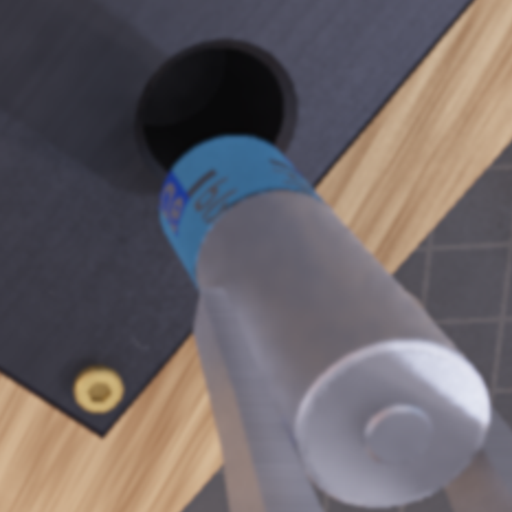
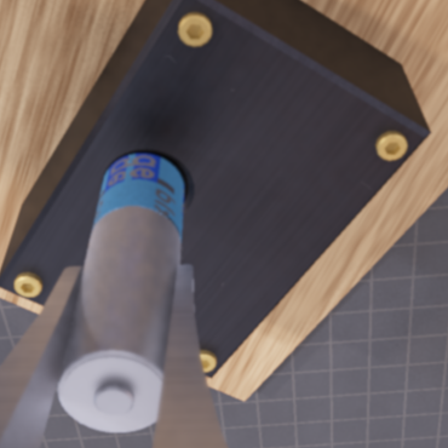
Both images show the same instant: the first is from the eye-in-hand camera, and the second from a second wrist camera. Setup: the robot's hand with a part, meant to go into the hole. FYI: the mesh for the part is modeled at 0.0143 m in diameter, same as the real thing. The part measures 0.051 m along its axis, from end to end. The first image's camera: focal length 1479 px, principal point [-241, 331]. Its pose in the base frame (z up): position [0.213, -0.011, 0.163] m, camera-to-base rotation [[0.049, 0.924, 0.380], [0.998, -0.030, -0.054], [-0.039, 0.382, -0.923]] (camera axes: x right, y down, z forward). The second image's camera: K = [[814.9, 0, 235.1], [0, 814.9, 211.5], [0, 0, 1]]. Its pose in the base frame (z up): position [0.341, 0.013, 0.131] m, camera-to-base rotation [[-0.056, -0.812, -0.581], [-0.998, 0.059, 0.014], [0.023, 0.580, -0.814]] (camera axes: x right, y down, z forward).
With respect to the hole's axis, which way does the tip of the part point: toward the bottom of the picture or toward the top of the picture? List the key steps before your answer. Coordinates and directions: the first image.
Tip at [227, 200]
50 mm back along its center line: [393, 428]
If it were straight, that would be at [397, 402]
The difference has a component of 27.0 px toward the bottom of the picture
At about 12.3 px/mm, that's 27.0 / 12.3 = 2.2 mm
Its tail end leans asin(2.2 / 50) = 3° that way, so its tip points toward the top of the picture
So: Up
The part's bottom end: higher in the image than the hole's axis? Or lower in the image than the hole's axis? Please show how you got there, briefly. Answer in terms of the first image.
Tip at [227, 200], hole at [215, 119]
Gap along the axis ≈ 9.1 mm
Pushed straight in, it lands at [206, 175]
Its miss has a component of 56.5 px toward the bottom of the picture
Scale that way ≈ 8.88 px/mm
Offset = 56.5 / 8.88 = 6.4 mm
So: Lower
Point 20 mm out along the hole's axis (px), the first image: [266, 171]
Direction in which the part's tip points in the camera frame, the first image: [0.04, -0.42, 0.91]
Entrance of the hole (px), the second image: [148, 189]
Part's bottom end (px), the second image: [143, 188]
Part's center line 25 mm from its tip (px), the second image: [131, 274]
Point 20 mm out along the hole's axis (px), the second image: [140, 254]
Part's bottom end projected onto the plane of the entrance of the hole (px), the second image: [147, 160]
